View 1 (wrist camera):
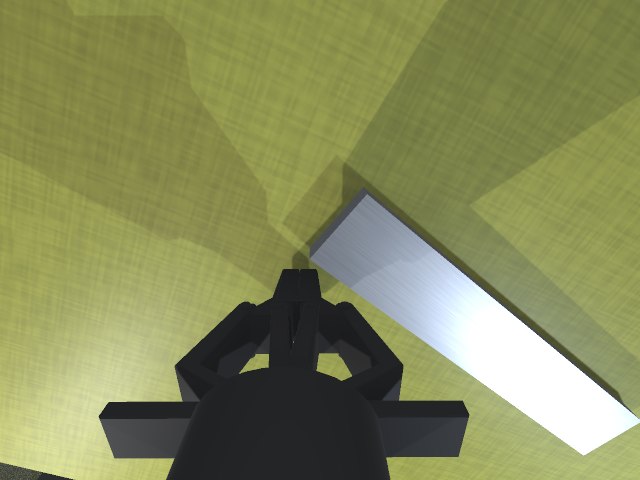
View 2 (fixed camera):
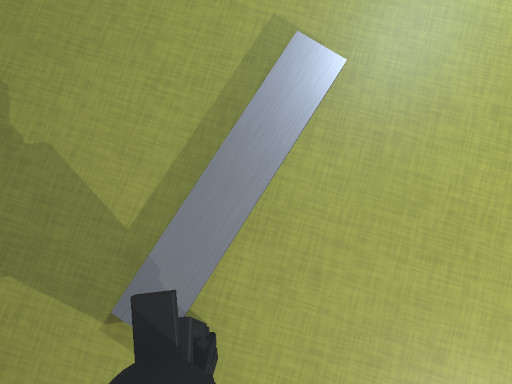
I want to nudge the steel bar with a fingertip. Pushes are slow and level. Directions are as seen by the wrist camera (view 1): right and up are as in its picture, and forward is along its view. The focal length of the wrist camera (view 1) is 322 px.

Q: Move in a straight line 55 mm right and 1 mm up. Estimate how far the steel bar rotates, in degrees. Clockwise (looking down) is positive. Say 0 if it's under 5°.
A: 13
